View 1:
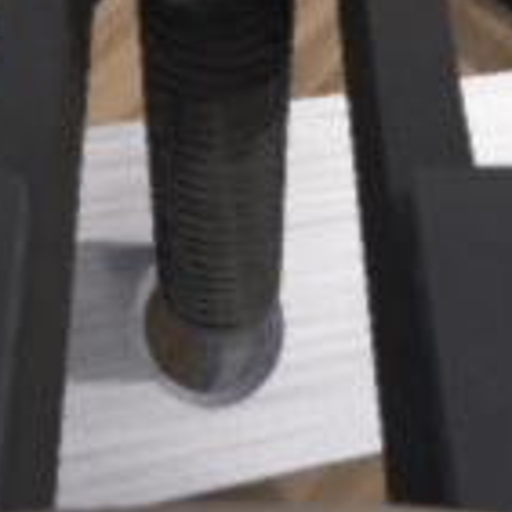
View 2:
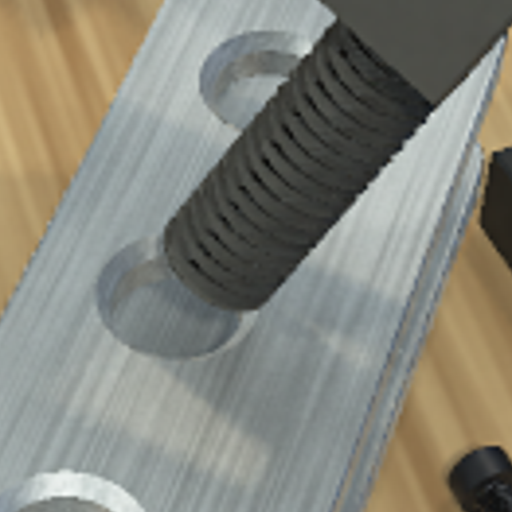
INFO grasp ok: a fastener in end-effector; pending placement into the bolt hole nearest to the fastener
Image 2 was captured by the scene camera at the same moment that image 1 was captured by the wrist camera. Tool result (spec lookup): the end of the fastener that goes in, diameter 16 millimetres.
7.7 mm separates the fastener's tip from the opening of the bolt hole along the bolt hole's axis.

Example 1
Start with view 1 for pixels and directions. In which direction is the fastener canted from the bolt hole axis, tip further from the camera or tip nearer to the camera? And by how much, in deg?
further, 7 deg
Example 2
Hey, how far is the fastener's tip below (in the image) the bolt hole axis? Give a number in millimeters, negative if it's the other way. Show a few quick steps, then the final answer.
Tip at (219, 279), bolt hole at (209, 322)
Gap along the axis ≈ 7.7 mm
Pushed straight in, it lands at (201, 288)
Its miss has a component of 34.9 px toward the top of the picture
Scale that way ≈ 8.17 px/mm
Offset = 34.9 / 8.17 = 4.3 mm
Answer: -4.3
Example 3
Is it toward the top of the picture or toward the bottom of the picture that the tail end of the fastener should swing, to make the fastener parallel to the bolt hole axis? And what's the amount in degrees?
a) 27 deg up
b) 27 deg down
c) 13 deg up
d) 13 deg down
b
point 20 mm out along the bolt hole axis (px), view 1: (261, 301)
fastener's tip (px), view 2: (216, 263)
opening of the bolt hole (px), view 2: (178, 295)
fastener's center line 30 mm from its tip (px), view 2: (348, 107)
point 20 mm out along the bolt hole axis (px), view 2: (187, 188)
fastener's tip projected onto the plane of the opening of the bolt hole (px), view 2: (212, 303)
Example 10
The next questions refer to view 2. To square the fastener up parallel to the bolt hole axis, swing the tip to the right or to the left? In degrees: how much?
right, 27 deg
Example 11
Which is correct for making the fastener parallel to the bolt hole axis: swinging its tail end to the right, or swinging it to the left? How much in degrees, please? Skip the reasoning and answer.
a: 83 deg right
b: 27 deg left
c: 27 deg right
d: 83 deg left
b
